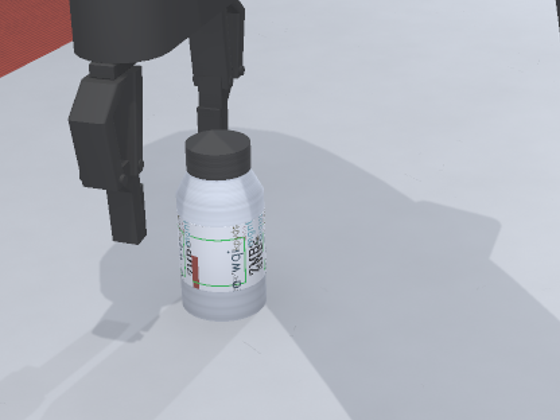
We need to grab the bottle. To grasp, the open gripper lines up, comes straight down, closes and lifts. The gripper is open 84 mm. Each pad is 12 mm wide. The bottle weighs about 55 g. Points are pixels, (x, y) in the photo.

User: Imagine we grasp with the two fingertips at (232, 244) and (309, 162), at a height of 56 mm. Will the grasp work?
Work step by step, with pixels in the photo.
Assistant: Way in: clear.
Between the pads: nothing. They close 3 mm to the side of it.
Answer: No.
